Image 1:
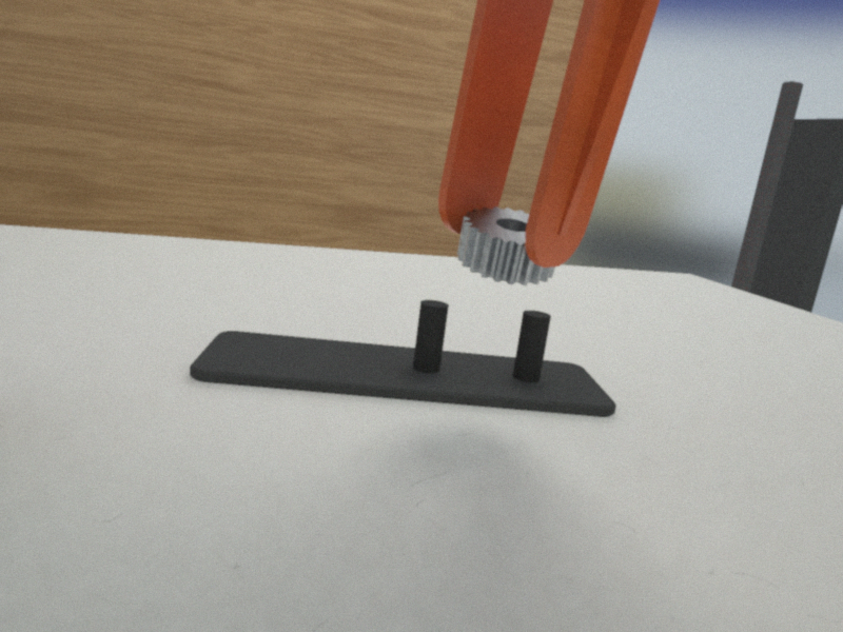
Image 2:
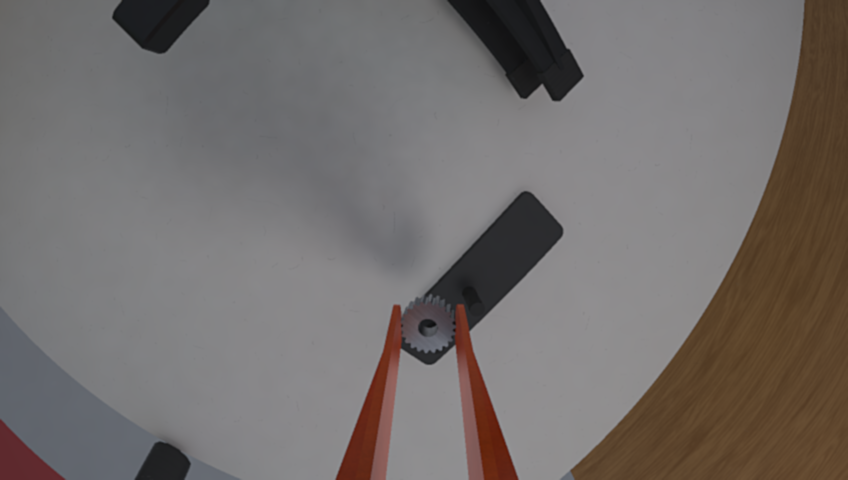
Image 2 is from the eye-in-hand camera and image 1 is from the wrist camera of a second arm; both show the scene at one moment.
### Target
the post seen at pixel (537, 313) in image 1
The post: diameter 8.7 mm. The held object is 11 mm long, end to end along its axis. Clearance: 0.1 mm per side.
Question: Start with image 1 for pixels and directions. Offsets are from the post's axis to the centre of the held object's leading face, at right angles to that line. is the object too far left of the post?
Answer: yes
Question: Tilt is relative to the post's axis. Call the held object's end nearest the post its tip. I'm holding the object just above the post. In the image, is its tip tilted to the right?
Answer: No
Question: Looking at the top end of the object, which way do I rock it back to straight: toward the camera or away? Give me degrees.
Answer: Away from the camera, 14°
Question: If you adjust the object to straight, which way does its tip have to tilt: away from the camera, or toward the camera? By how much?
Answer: Toward the camera, 14 degrees
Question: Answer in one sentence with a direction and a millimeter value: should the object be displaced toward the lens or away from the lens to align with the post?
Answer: It should be displaced 29.7 mm away from the lens.
